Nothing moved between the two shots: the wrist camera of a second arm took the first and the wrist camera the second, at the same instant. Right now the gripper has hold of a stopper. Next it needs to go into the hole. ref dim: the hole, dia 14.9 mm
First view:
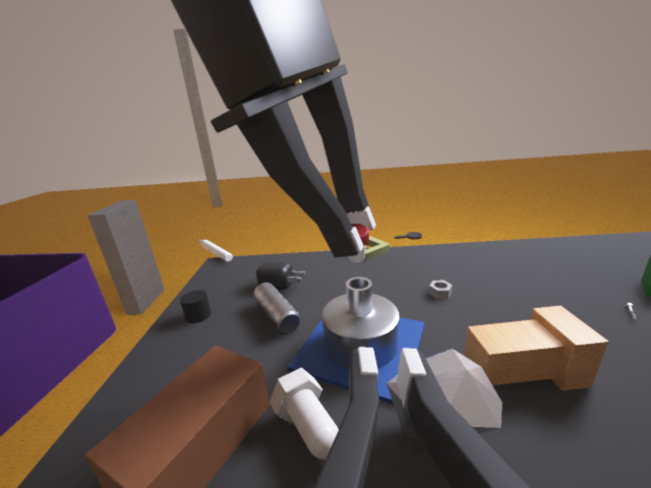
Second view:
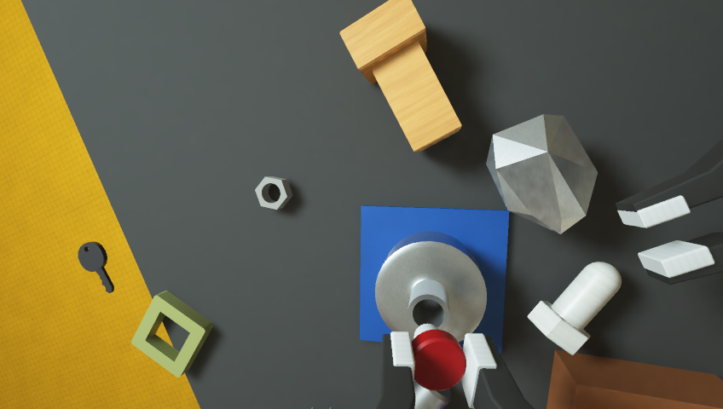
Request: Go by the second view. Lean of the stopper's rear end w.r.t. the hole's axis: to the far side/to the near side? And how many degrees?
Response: 0 deg
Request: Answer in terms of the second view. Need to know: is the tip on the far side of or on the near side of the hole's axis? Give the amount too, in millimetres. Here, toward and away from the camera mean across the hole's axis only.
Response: 0.7 mm to the far side
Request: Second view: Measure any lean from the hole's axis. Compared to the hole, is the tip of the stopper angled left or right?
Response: Left.
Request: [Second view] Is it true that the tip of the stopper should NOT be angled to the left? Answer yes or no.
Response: yes
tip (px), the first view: (356, 257)
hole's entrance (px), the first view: (358, 283)
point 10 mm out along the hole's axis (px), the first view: (358, 271)
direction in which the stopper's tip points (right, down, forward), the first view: [0.16, 0.82, 0.55]
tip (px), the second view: (427, 336)
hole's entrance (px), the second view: (428, 314)
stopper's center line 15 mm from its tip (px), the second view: (434, 354)
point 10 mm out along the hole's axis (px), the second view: (427, 323)
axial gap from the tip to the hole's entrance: 21.5 mm
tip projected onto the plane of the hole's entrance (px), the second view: (428, 316)
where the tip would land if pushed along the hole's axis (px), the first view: (357, 283)
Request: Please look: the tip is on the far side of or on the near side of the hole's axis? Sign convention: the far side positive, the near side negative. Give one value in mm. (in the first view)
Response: 0.2
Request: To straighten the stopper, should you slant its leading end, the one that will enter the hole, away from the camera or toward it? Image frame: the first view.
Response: toward
